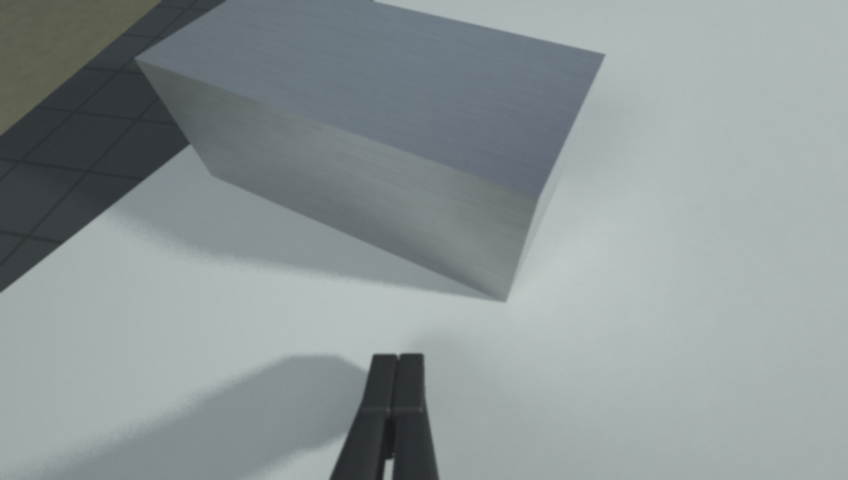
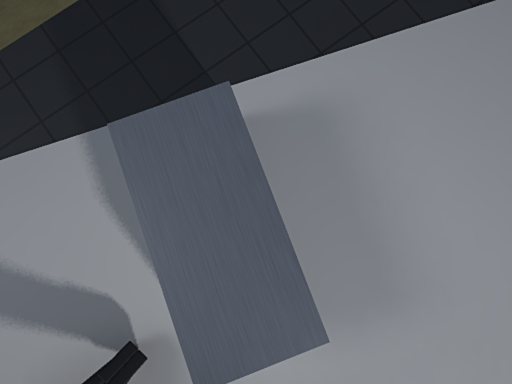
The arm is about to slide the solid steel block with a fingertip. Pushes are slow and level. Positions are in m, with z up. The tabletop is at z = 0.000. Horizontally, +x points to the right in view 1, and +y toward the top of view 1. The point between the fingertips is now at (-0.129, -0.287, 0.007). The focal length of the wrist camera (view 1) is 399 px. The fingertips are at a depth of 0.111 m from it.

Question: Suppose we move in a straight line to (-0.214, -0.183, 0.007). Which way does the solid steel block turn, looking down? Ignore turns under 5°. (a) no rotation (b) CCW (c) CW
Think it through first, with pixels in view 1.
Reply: The push goes from (399, 375) to (211, 132).
In view 1, it goes mostly up.
The center of mass is at (375, 125). Projected to the push's height, it's at (381, 163).
The push's line passes left of the center of mass.
Pushing up, left of the center of mass, turns it clockwise.
Answer: c

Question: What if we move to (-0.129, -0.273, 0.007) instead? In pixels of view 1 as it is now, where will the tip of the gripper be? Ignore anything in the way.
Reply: (401, 328)
